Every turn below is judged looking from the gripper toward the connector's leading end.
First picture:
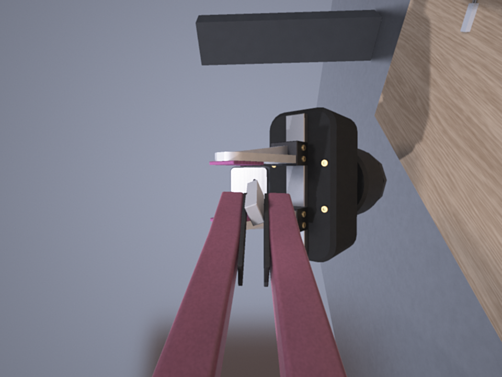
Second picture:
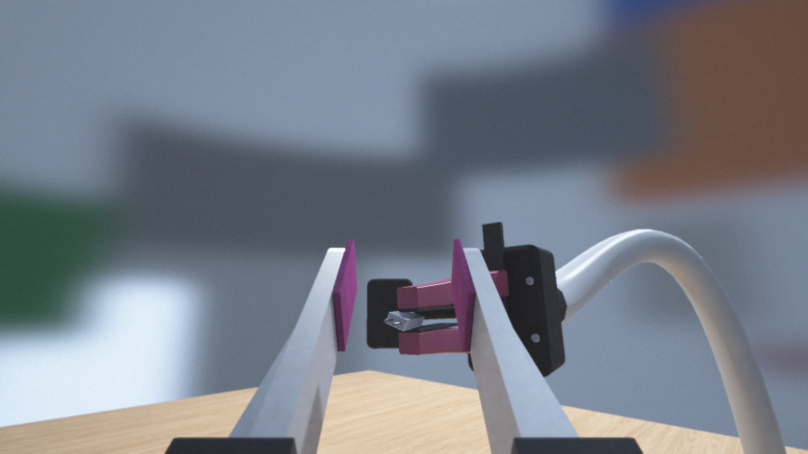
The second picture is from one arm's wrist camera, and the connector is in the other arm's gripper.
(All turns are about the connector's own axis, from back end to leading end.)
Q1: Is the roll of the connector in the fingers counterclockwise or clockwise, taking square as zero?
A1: counterclockwise
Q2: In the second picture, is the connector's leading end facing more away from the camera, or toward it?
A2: toward
